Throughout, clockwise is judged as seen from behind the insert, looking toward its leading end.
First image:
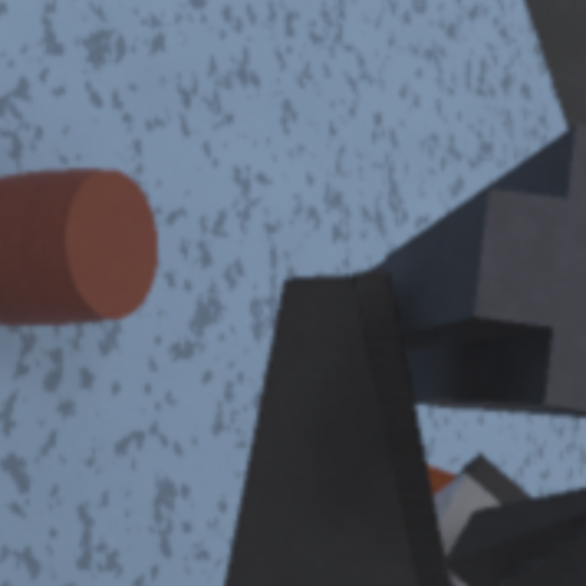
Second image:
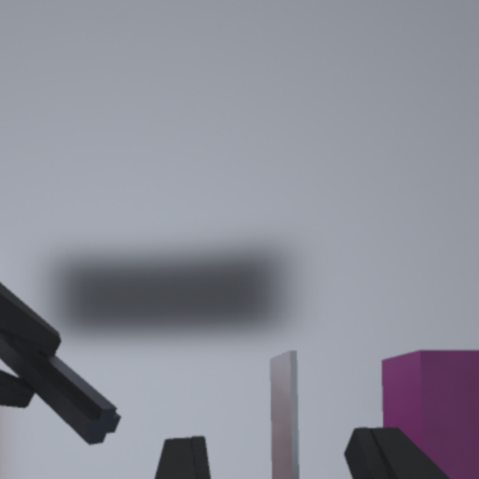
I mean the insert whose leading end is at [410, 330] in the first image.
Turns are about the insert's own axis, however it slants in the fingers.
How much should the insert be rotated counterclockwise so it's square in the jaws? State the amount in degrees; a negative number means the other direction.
11
